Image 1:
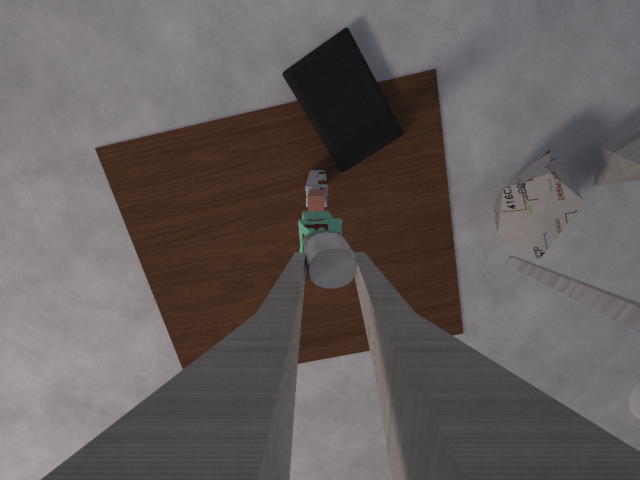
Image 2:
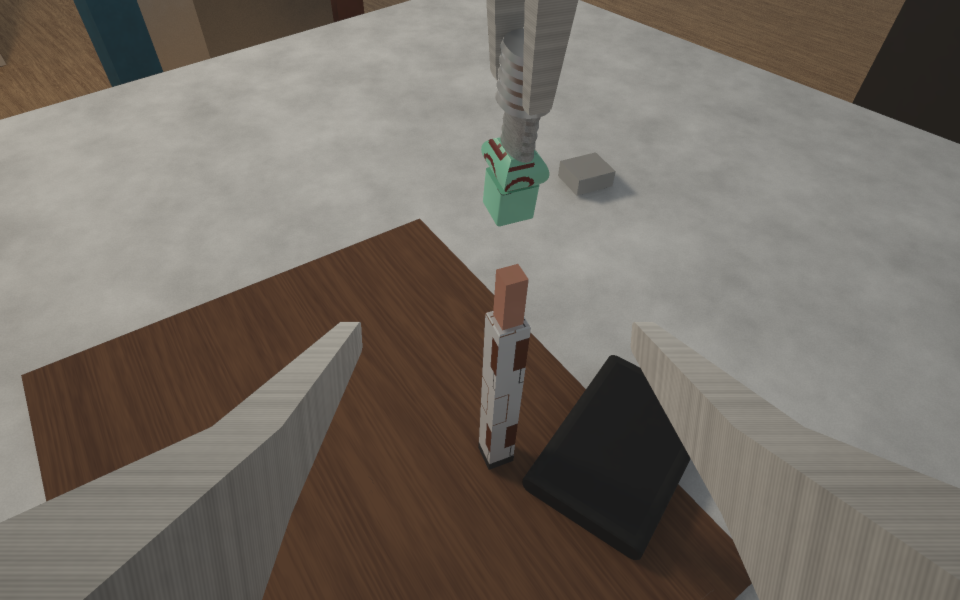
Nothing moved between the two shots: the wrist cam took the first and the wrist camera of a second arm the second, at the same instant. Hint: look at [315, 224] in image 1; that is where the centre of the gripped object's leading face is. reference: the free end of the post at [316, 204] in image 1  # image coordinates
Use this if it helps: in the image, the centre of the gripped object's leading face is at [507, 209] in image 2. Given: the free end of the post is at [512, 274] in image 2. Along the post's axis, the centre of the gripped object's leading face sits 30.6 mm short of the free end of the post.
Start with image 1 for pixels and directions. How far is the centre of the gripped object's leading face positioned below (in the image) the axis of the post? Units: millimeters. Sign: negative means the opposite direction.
3.9

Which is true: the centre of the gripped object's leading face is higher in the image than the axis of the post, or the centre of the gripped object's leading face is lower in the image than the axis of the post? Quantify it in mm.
lower, 3.9 mm

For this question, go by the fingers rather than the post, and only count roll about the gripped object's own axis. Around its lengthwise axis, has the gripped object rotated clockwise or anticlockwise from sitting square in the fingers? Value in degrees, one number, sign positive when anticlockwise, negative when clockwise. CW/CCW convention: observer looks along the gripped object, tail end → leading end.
0

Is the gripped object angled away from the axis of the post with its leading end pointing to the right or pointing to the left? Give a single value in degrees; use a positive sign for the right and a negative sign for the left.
-6

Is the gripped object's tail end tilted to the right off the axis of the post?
yes
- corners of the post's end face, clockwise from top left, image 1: [308, 196], [324, 196], [324, 211], [308, 211]
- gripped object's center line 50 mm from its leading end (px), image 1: [330, 261]
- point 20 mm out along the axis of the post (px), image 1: [315, 211]
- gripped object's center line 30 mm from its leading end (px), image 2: [519, 132]
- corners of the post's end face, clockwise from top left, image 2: [496, 269], [518, 263], [528, 279], [506, 285]
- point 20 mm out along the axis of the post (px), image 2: [516, 231]
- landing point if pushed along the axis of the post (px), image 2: [502, 277]
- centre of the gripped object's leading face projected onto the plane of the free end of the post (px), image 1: [316, 210]
